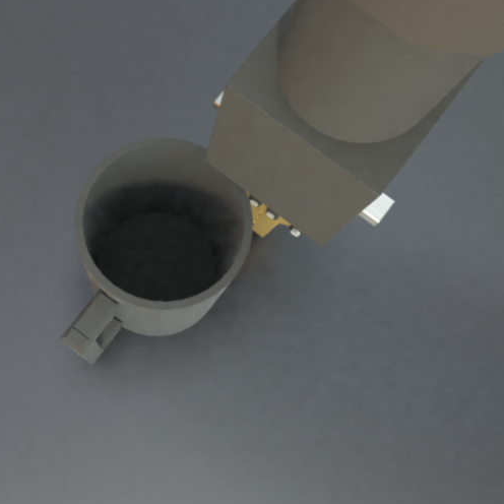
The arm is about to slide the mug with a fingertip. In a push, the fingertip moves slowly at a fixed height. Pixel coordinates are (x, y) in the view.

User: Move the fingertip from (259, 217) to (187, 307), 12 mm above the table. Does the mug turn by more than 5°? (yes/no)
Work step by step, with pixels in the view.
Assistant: In the view, it goes mostly down.
The center of mass is at (151, 263). Projected to the push's height, it's at (149, 275).
The push's line passes right of the center of mass.
Pushing down, right of the center of mass, turns it clockwise.
Answer: yes
